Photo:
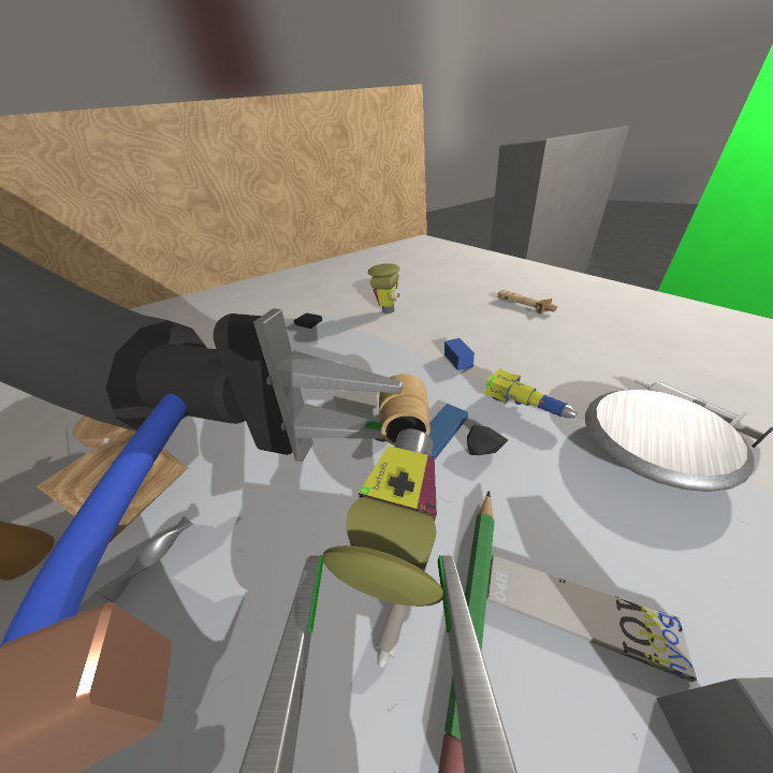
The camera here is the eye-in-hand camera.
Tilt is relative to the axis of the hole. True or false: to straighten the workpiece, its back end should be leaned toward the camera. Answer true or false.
true

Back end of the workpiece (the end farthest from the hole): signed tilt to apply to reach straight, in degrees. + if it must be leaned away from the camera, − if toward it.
-7°

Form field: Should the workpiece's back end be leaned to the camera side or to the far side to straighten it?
The back end should be leaned 7° to the camera side.

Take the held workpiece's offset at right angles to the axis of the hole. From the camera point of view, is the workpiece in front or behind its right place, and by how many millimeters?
Behind, 2.5 mm

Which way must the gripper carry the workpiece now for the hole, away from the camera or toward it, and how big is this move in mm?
Toward the camera, 2.5 mm.

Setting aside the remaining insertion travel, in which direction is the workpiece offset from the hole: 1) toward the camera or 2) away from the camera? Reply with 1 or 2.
2

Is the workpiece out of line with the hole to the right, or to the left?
right

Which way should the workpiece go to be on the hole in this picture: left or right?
left

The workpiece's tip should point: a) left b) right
a
